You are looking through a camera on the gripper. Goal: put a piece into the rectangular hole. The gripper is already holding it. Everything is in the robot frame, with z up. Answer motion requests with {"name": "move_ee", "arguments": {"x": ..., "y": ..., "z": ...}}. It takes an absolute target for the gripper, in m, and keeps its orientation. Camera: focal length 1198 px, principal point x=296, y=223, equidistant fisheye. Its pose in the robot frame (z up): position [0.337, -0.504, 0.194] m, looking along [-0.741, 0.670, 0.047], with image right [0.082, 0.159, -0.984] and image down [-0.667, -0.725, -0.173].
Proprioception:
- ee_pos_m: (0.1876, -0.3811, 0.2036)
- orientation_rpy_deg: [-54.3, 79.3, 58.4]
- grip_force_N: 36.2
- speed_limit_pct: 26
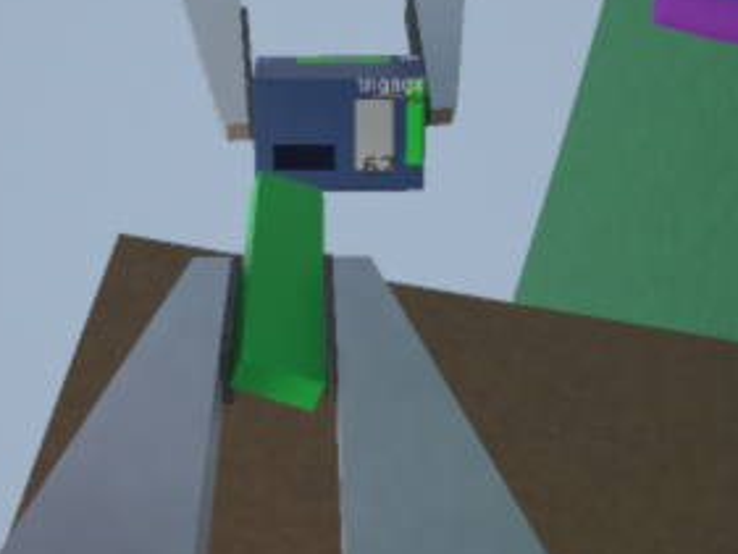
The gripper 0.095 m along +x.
{"name": "move_ee", "arguments": {"x": 0.2826, "y": -0.3811, "z": 0.2036}}
